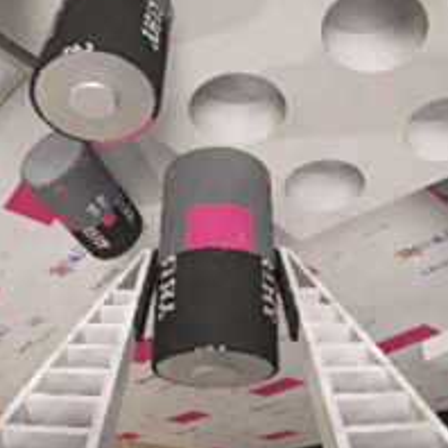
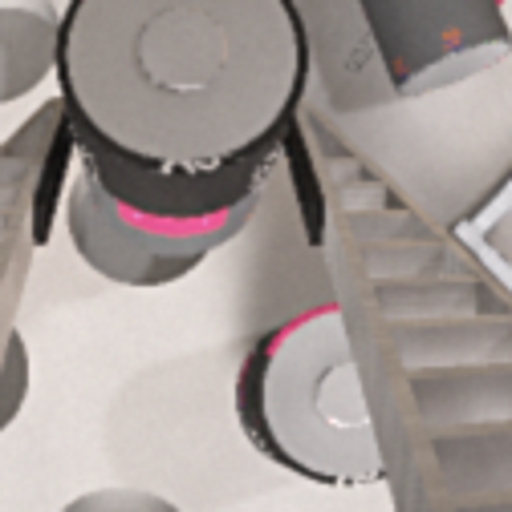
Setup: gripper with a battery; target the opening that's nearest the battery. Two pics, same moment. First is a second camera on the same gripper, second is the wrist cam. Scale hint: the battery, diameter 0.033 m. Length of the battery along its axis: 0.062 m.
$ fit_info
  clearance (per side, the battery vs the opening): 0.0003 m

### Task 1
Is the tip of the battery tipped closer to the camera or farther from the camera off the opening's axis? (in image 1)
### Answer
closer
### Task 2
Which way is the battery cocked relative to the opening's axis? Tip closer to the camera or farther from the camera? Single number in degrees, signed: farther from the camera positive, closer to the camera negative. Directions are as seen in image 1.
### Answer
-2
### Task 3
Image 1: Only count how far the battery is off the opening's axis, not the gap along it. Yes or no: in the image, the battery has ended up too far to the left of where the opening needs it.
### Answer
Yes
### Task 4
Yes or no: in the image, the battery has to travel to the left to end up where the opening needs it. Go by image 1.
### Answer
No
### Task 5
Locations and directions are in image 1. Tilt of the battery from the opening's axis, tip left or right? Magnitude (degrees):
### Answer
0°
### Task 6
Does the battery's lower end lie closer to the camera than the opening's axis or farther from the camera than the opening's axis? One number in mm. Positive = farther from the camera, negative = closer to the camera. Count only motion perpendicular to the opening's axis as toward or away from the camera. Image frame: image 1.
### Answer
2
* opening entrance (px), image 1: [237, 110]
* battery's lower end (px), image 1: [217, 181]
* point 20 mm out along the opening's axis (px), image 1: [238, 152]
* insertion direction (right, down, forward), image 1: [0.01, -0.88, 0.48]
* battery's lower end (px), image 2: [175, 171]
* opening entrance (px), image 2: [143, 211]
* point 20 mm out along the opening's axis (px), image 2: [141, 191]
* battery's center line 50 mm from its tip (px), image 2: [180, 80]
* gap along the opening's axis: 30 mm
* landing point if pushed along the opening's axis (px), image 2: [173, 203]
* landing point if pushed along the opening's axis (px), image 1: [218, 113]
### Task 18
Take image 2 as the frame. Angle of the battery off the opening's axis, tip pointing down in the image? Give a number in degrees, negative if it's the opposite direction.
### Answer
2
